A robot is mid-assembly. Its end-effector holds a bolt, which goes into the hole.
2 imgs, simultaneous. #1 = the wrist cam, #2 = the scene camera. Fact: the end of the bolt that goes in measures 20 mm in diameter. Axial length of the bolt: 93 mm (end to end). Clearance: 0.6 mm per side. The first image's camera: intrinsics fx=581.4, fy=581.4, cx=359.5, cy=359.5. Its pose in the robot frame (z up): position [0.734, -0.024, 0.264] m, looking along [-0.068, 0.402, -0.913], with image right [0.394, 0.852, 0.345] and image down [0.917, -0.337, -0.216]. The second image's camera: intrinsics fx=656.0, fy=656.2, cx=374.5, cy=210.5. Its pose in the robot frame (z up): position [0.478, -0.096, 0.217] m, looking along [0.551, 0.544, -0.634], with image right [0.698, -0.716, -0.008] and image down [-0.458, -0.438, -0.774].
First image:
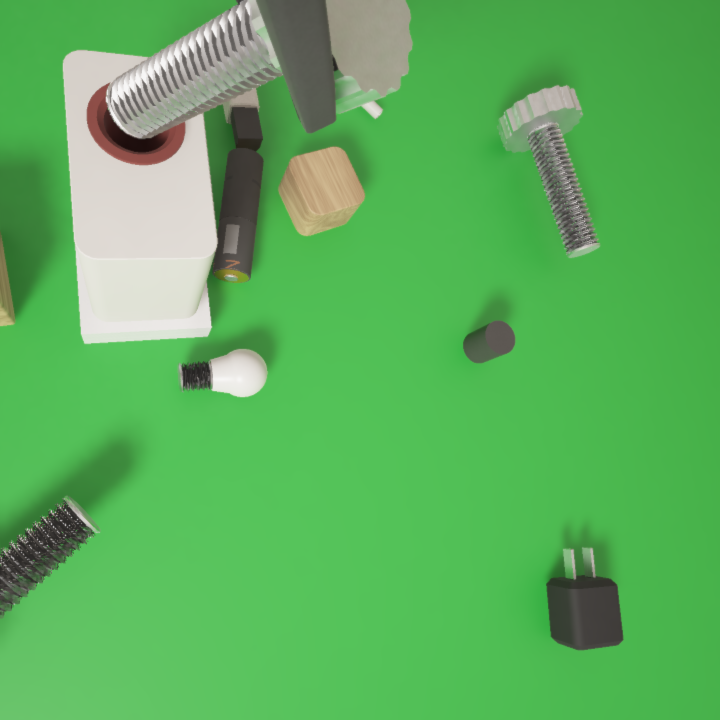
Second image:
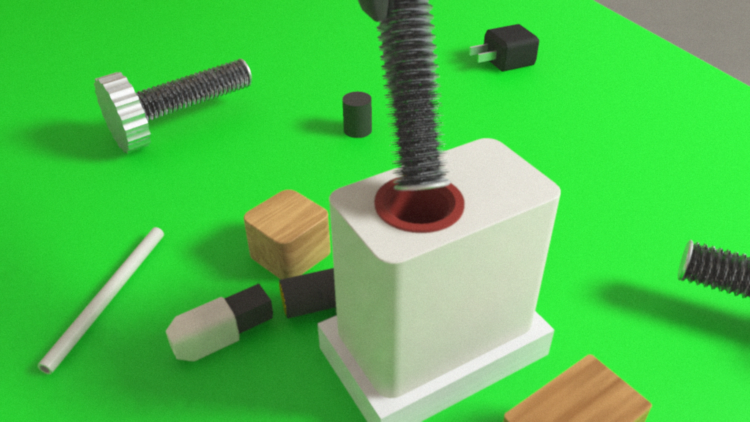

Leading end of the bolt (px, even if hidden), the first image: (133, 108)
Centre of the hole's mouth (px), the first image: (137, 120)
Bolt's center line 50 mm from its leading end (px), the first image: (235, 54)
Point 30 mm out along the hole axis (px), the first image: (136, 60)
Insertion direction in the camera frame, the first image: [-0.35, 0.22, 0.91]
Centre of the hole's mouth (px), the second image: (419, 200)
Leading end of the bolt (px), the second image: (422, 187)
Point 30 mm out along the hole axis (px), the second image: (422, 127)
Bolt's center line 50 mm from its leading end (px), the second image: (406, 38)
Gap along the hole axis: 6.7 mm
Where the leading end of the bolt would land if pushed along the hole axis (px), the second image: (421, 202)
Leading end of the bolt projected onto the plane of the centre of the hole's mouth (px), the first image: (133, 120)
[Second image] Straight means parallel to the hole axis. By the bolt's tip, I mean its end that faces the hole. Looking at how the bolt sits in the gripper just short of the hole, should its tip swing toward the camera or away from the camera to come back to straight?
Its tip should swing 33° away from the camera.
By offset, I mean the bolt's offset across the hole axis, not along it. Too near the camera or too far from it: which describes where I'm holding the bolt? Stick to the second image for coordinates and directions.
Too near the camera.
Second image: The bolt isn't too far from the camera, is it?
No, it isn't.
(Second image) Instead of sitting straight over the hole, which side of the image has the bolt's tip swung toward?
Right
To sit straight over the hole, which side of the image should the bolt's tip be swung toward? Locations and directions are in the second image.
Left
